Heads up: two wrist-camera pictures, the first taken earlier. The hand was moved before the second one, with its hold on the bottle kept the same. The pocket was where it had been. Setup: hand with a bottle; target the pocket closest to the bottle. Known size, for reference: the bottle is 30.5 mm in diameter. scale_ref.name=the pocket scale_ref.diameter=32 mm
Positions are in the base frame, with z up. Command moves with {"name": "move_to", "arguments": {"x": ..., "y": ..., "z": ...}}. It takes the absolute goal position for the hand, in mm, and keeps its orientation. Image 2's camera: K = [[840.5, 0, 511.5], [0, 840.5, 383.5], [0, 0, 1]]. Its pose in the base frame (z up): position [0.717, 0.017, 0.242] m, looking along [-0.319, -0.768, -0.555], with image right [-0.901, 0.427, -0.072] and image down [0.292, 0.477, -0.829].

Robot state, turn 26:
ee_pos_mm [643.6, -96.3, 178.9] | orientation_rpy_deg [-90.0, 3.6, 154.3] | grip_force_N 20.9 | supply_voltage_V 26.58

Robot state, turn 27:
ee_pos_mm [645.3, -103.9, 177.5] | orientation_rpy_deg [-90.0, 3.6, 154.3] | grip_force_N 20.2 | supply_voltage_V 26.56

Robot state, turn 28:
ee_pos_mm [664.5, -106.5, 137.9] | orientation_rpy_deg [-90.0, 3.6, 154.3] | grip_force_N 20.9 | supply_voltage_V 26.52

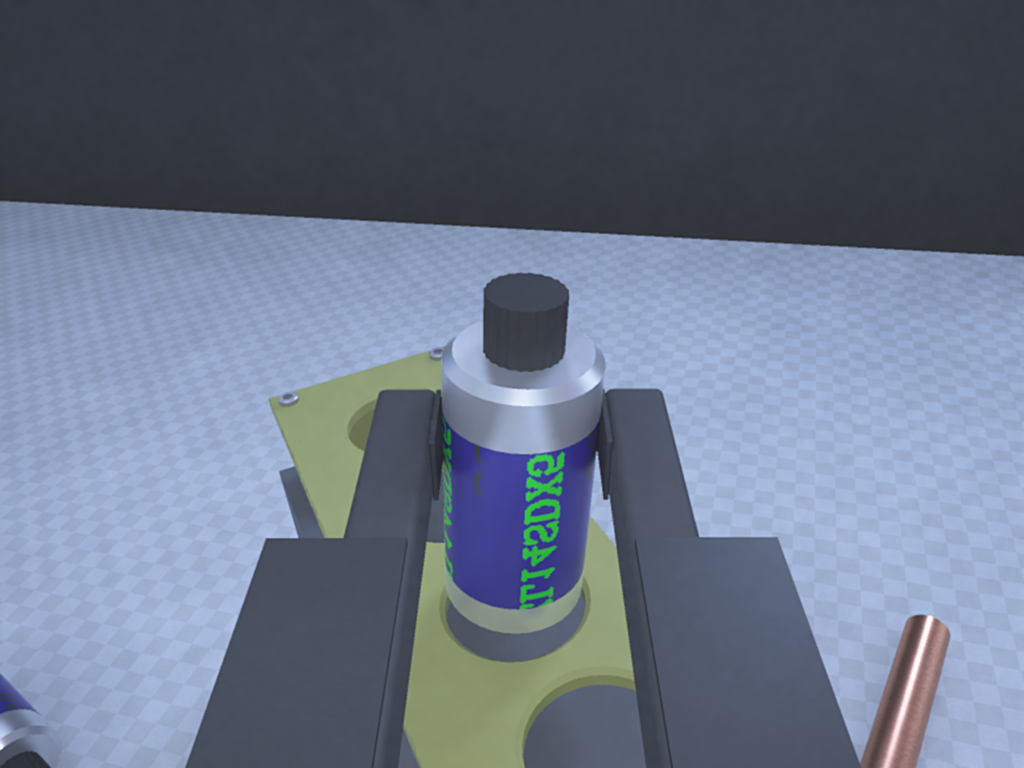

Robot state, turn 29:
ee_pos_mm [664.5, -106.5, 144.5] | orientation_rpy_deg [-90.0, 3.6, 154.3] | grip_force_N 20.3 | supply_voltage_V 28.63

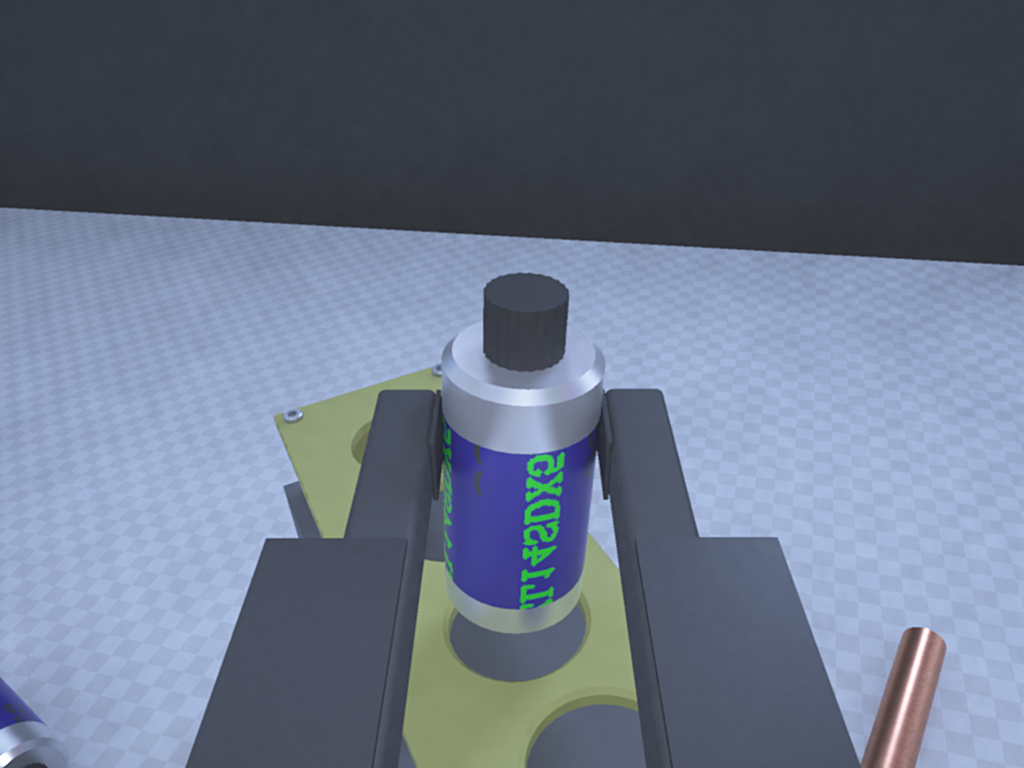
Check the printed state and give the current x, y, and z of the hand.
[664.5, -106.5, 144.5]

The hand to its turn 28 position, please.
{"name": "move_to", "arguments": {"x": 664.5, "y": -106.5, "z": 137.9}}

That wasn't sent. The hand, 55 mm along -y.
{"name": "move_to", "arguments": {"x": 664.5, "y": -161.5, "z": 144.5}}
